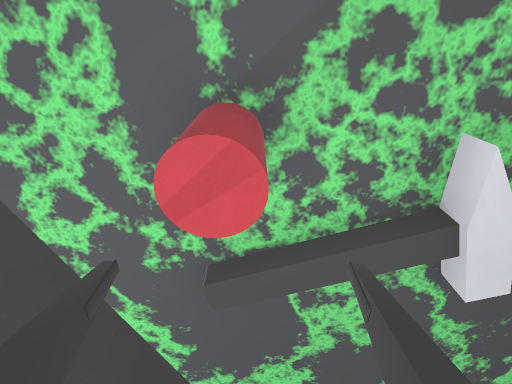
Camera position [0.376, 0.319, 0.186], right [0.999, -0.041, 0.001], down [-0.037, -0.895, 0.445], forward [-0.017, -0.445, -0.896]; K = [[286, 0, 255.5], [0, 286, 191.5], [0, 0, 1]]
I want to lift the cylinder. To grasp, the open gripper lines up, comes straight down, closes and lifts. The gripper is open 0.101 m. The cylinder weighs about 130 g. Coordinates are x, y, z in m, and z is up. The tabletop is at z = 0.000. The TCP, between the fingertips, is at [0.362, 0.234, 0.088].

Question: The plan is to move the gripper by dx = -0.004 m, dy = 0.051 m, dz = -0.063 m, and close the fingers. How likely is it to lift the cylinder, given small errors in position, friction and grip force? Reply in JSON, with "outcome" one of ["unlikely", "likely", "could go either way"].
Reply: {"outcome": "could go either way"}

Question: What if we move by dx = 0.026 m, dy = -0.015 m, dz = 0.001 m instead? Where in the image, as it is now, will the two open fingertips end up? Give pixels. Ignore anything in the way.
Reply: [181, 291] and [400, 292]

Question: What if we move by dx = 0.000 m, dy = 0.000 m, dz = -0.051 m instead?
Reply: [154, 208] and [323, 210]

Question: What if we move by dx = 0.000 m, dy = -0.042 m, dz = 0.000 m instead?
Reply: [139, 330] and [339, 332]

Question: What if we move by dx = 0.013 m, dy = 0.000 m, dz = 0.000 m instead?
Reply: [146, 264] and [376, 266]

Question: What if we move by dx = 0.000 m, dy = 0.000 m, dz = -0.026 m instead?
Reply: [140, 231] and [333, 233]

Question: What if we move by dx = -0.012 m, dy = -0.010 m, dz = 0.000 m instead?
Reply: [97, 283] and [318, 285]

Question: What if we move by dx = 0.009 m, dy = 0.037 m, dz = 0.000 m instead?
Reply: [117, 187] and [382, 190]
